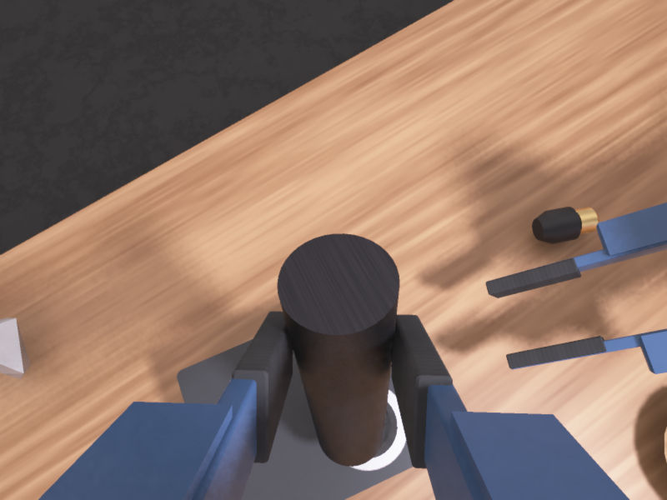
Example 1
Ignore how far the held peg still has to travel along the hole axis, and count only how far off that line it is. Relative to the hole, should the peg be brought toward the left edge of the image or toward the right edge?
It should be brought toward the right edge.
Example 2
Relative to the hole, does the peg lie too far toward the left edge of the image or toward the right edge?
It lies too far toward the left edge.
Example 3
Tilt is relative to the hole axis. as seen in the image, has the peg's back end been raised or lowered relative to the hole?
it's been raised.
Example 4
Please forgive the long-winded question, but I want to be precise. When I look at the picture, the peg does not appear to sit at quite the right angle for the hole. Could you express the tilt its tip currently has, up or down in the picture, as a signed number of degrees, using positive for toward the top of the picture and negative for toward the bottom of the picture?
-18°
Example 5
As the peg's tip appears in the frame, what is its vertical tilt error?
Tip tilted down
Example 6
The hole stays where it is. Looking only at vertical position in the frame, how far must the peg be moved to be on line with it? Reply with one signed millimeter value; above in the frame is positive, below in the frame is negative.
+1.7 mm
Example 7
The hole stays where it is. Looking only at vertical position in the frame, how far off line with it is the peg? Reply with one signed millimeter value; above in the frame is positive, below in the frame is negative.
-1.7 mm
